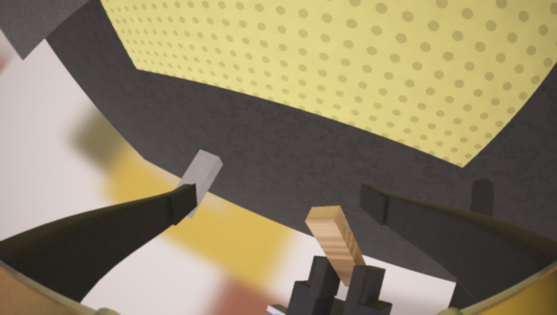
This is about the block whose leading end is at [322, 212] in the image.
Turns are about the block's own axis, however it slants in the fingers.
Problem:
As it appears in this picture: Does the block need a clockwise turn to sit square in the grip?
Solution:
Yes

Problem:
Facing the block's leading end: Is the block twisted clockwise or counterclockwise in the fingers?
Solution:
Counterclockwise

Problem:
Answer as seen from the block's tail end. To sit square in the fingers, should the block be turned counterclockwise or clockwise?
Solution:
Counterclockwise

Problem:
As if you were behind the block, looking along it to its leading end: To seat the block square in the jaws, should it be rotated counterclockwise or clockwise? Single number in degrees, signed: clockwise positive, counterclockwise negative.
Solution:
-11
